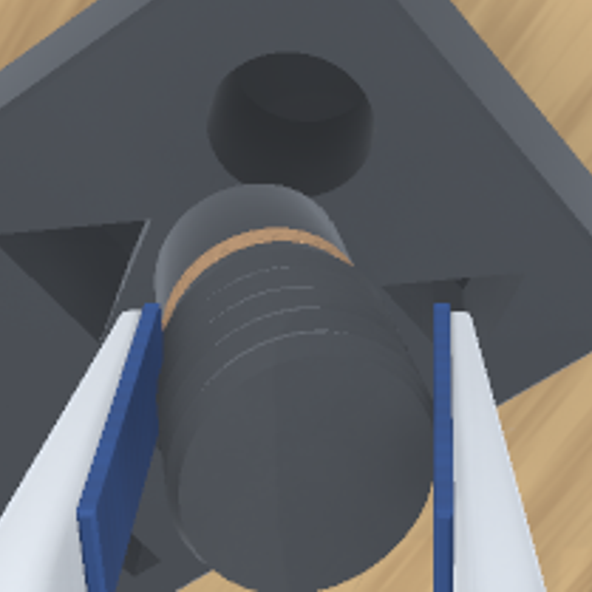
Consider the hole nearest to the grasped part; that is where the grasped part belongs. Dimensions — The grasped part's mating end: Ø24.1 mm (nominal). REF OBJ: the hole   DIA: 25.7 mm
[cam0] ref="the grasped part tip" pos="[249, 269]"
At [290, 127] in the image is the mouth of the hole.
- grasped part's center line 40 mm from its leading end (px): [303, 450]
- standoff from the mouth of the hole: 33 mm
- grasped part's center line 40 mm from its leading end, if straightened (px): [194, 526]
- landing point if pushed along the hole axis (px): [279, 135]

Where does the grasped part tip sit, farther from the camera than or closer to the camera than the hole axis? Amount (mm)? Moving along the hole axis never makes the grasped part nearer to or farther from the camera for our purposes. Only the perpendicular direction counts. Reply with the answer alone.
farther, 2 mm

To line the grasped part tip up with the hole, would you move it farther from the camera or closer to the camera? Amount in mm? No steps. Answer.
closer, 2 mm

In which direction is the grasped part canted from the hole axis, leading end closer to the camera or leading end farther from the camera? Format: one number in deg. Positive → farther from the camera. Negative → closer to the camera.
14

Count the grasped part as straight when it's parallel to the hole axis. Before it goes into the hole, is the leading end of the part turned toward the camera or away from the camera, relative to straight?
away
